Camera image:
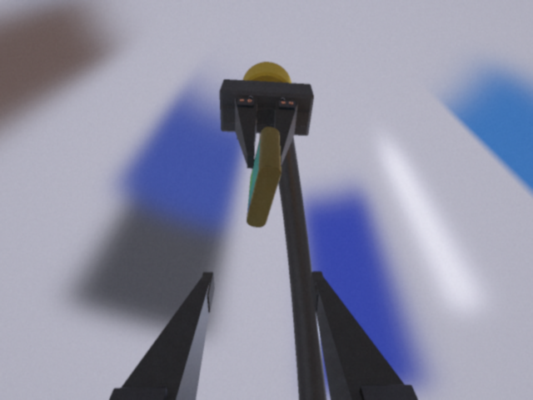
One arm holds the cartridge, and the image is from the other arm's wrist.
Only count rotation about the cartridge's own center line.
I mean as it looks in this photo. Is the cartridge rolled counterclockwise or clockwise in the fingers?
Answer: Clockwise
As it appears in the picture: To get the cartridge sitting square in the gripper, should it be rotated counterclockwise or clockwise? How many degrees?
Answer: Counterclockwise, 10 degrees
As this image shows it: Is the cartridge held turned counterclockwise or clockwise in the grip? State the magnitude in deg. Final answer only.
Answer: Clockwise, 10 degrees
